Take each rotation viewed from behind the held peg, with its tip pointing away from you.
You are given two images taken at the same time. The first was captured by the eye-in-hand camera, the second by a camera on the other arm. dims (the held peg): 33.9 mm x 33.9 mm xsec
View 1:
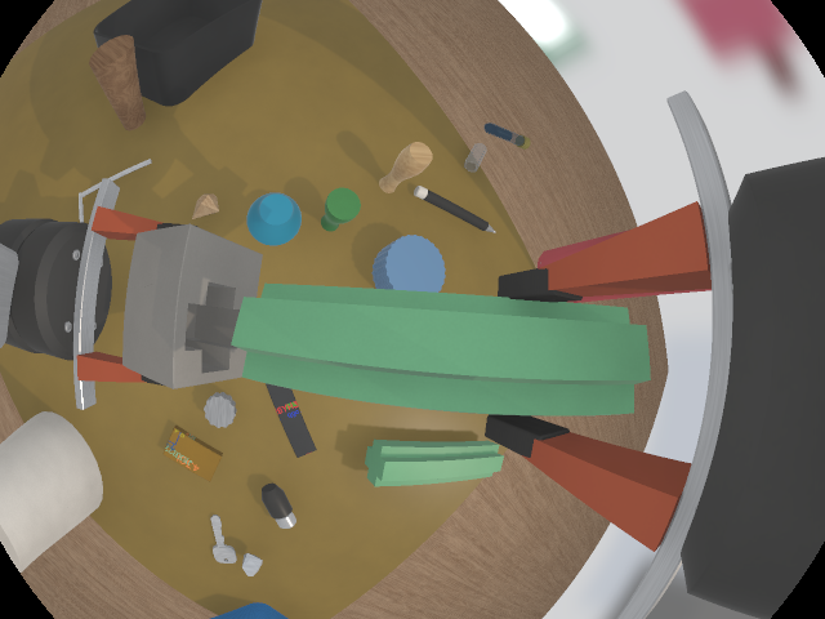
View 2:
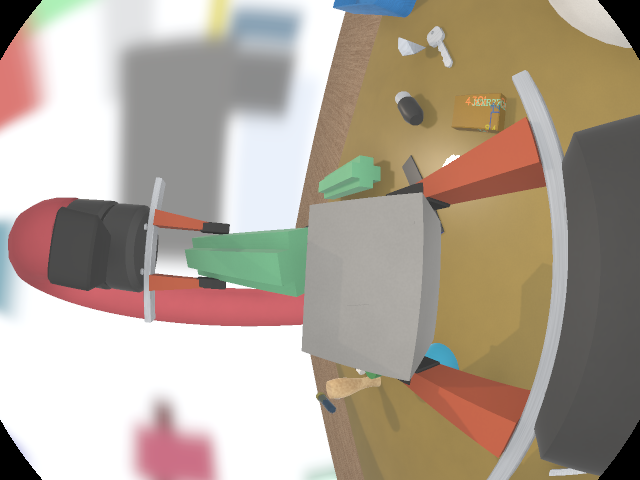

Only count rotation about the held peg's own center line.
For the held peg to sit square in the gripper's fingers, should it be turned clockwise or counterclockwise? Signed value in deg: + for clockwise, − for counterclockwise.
-15.8
